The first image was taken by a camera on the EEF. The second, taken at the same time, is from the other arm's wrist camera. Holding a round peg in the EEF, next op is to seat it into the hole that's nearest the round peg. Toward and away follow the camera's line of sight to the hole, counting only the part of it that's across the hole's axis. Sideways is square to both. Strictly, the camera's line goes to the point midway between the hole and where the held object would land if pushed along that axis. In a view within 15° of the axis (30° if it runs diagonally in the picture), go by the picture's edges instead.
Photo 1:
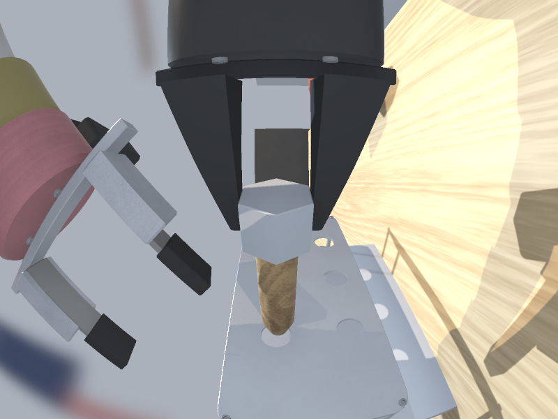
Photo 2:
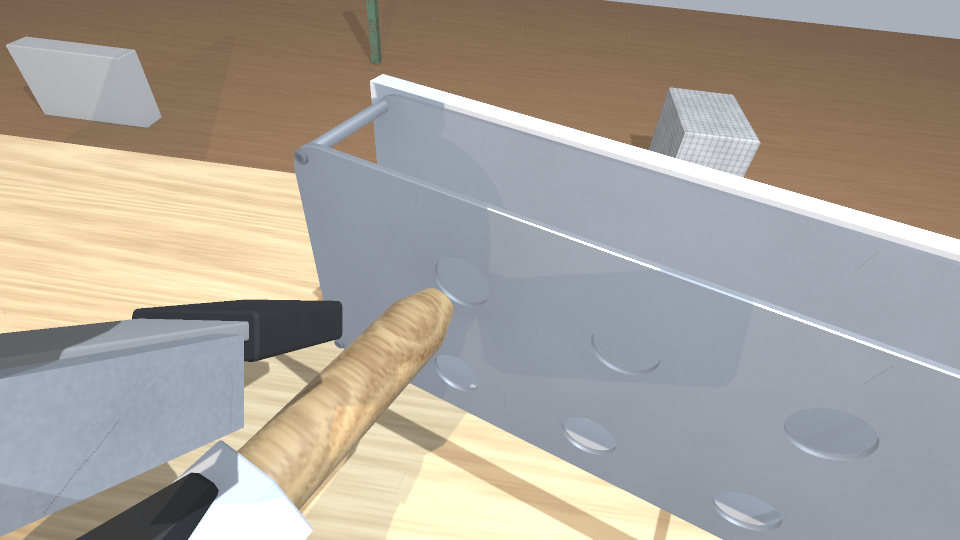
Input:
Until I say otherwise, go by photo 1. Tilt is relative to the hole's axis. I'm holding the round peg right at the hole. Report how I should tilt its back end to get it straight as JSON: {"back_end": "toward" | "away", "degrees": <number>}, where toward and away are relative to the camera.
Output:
{"back_end": "away", "degrees": 4}

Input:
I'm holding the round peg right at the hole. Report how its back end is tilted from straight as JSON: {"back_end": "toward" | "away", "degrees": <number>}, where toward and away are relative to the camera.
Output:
{"back_end": "toward", "degrees": 4}

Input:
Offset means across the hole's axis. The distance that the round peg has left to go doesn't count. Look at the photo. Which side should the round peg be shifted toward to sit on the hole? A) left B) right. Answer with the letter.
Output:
A

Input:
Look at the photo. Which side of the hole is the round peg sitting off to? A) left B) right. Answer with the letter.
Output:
B

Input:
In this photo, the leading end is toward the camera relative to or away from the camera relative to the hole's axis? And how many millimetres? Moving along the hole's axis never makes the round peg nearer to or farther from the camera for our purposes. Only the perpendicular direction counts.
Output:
Toward, 2.3 mm

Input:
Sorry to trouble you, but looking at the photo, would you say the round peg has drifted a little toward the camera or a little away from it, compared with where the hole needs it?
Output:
toward
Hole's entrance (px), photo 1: (276, 334)
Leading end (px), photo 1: (278, 327)
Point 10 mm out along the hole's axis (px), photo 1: (276, 325)
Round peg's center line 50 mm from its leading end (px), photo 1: (277, 274)
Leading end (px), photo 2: (438, 303)
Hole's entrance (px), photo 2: (461, 282)
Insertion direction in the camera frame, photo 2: [0.46, -0.59, 0.67]
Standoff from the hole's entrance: 11.0 mm
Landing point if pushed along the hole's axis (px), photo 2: (454, 282)
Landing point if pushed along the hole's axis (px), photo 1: (278, 337)
